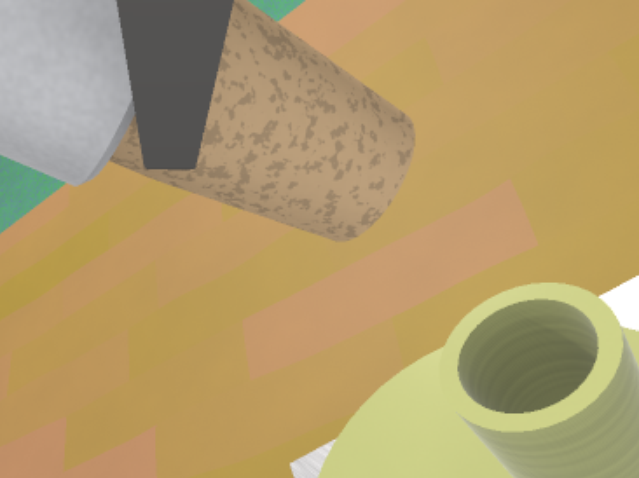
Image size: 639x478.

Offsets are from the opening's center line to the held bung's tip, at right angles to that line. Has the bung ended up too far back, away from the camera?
No
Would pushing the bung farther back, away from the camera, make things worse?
No
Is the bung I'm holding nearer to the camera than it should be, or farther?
It's nearer than it should be.
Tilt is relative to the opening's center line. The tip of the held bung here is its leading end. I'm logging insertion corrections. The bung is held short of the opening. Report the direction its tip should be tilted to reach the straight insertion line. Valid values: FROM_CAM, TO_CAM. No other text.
FROM_CAM
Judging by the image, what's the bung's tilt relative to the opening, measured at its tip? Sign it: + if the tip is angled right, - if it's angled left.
22°
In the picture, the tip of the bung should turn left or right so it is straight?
left
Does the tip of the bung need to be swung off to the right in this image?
No.
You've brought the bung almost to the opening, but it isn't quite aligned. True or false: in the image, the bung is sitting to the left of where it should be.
True
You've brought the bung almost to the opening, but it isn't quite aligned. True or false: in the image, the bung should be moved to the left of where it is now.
False
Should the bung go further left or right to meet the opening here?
right
